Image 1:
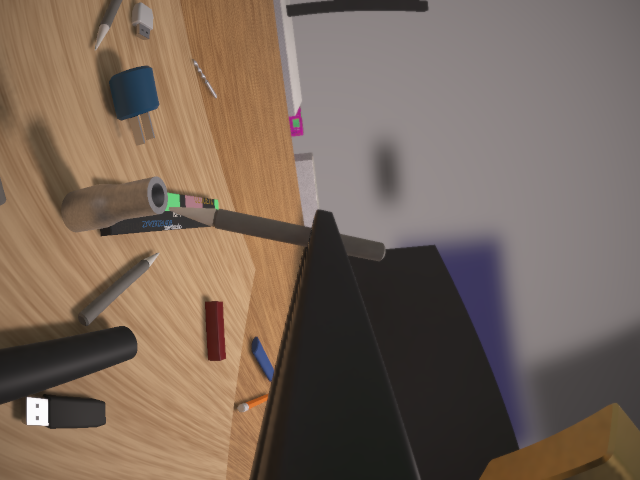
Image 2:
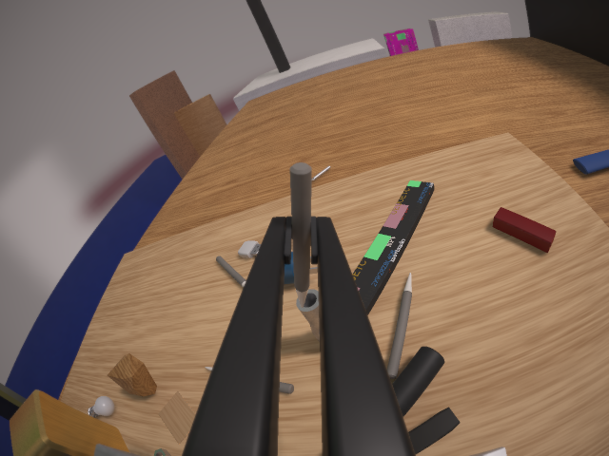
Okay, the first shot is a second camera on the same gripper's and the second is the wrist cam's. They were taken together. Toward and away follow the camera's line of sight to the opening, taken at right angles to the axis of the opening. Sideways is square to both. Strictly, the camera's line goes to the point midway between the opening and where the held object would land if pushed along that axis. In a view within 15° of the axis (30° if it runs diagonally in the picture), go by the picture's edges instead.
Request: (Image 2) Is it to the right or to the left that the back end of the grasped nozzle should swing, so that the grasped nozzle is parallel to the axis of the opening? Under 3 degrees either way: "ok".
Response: Left
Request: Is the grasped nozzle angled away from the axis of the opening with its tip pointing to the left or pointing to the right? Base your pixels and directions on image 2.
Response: Left
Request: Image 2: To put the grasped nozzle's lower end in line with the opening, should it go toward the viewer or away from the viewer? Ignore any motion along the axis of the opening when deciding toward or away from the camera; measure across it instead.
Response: Away
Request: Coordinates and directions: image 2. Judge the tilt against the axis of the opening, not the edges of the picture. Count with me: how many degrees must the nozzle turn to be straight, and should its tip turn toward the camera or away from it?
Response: 10.7 degrees, toward the camera.
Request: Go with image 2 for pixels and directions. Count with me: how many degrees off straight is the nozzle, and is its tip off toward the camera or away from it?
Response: 10.7 degrees, away from the camera.
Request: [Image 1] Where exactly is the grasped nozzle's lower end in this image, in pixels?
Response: (169, 208)
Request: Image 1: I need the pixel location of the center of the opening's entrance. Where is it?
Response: (158, 195)
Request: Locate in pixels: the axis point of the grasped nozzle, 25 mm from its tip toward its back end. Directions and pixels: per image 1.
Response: (232, 221)
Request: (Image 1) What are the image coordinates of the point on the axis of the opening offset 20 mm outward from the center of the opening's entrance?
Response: (199, 188)
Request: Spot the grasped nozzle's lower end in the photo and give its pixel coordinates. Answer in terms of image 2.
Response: (302, 306)
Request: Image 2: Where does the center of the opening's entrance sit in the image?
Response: (308, 300)
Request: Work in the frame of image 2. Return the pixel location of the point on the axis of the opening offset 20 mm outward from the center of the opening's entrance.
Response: (295, 280)
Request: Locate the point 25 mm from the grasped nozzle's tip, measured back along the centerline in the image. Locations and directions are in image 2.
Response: (301, 277)
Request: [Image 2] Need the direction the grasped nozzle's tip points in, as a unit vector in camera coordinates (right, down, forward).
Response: [0.00, 0.75, 0.66]
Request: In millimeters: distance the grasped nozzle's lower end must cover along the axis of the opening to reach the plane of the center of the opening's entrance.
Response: 11 mm
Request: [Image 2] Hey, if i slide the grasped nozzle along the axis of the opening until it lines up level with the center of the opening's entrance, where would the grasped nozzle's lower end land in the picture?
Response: (309, 316)
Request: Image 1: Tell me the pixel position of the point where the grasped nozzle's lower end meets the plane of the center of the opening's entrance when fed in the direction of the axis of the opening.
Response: (147, 211)
